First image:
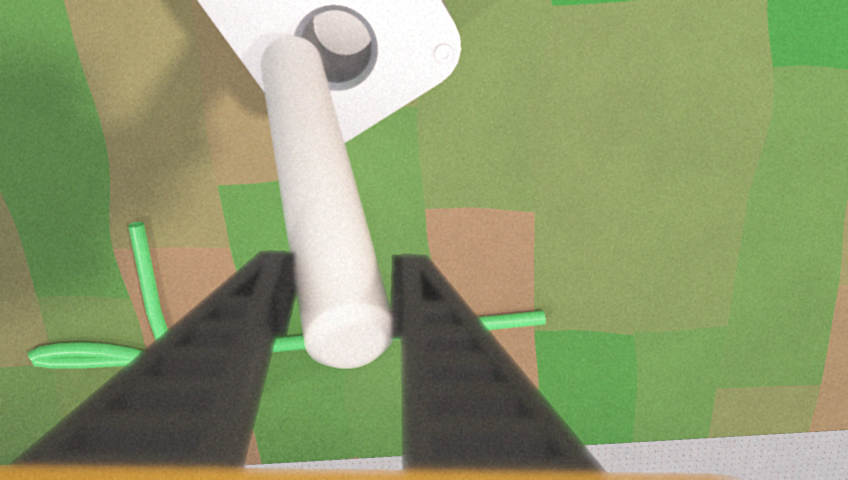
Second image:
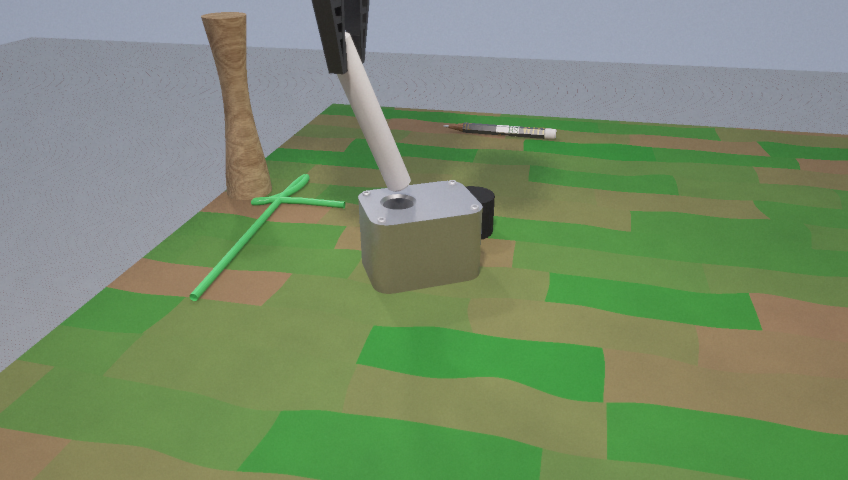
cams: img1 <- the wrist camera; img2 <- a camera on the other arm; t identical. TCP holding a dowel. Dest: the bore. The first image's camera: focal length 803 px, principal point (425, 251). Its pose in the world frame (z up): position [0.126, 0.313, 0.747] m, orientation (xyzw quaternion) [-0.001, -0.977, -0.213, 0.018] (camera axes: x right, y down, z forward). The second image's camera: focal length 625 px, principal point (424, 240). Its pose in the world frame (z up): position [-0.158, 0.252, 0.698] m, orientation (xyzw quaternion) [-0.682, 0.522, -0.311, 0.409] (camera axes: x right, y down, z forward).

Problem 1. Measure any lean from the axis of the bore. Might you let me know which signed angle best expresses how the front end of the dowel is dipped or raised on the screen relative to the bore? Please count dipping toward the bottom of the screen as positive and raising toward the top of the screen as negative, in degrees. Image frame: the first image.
-17°
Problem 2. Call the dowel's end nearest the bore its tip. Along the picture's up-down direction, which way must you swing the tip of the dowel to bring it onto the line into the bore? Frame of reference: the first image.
Downward
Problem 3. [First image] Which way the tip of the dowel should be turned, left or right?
It should be turned to the right.
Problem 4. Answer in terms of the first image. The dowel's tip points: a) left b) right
a
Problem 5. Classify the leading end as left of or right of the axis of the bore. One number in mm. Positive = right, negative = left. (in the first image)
-10
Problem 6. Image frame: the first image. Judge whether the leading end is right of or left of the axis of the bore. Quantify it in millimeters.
10 mm left
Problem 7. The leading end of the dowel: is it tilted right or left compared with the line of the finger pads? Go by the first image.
Left
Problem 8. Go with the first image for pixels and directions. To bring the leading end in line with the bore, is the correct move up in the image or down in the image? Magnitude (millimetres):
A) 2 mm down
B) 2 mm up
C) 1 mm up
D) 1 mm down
B
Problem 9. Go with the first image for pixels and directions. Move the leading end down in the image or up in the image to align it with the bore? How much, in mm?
2 mm up
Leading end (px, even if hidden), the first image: (290, 60)
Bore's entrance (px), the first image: (335, 48)
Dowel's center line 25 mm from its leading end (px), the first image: (302, 117)
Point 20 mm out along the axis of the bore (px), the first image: (329, 66)
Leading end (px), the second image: (400, 186)
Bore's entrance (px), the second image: (398, 201)
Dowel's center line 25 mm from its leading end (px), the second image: (384, 148)
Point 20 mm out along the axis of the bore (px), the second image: (397, 167)
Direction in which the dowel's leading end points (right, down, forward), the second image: [0.33, 0.77, 0.54]
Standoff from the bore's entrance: 5 mm
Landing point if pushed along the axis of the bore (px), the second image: (400, 194)
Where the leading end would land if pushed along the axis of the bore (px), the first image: (292, 56)
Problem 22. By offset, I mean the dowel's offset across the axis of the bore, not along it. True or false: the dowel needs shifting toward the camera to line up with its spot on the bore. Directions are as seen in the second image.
True
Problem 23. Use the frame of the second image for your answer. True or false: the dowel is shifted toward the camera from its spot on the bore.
False
